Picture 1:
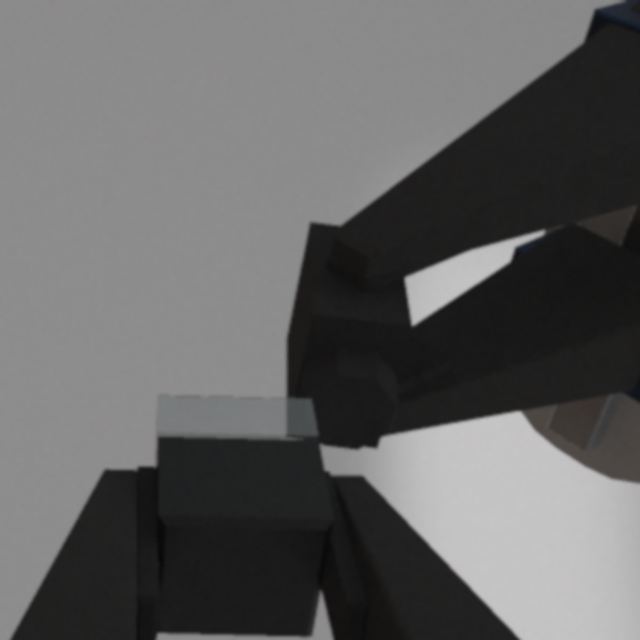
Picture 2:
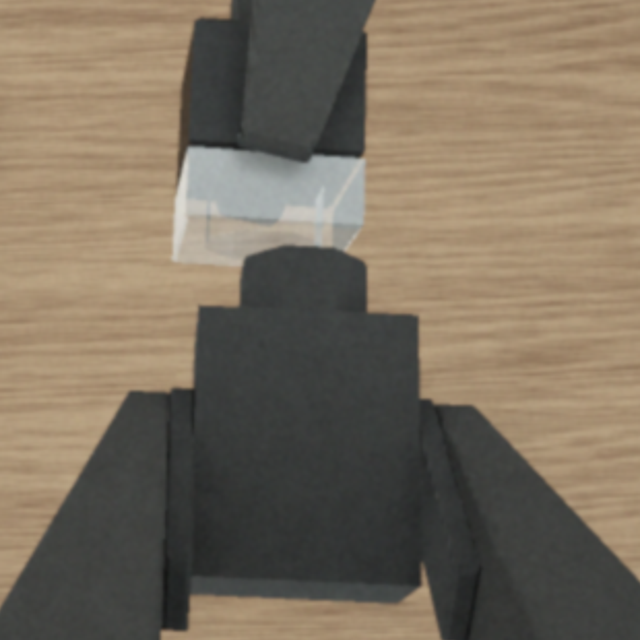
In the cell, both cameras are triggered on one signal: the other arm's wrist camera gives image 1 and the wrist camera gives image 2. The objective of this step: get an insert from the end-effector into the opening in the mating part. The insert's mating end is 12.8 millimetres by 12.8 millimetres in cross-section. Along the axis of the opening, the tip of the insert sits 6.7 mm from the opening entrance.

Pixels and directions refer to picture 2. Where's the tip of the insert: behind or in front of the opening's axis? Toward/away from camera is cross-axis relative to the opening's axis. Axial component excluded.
in front
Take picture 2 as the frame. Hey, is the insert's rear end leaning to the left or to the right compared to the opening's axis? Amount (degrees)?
right, 0.7°
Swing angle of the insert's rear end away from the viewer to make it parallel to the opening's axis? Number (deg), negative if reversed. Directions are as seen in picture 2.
5.5
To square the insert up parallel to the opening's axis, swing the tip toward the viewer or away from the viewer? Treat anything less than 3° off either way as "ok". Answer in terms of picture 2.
toward
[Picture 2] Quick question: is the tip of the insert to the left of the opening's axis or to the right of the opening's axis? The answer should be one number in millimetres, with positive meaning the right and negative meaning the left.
4
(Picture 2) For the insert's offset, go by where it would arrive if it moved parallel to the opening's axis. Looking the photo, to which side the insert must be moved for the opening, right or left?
Left
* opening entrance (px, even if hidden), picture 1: (228, 454)
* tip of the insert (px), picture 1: (348, 414)
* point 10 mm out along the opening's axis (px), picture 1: (224, 409)
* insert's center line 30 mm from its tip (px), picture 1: (340, 299)
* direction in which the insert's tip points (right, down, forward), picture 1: [-0.11, 0.62, -0.77]
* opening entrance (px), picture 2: (262, 246)
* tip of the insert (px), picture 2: (302, 266)
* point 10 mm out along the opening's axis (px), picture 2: (259, 330)
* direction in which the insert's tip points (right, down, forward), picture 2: [0.04, -0.96, 0.29]
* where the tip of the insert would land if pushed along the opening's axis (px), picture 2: (304, 205)
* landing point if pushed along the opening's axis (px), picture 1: (355, 444)
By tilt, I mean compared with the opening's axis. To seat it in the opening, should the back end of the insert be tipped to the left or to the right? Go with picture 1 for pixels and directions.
left
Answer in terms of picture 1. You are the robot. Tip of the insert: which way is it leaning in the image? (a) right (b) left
b
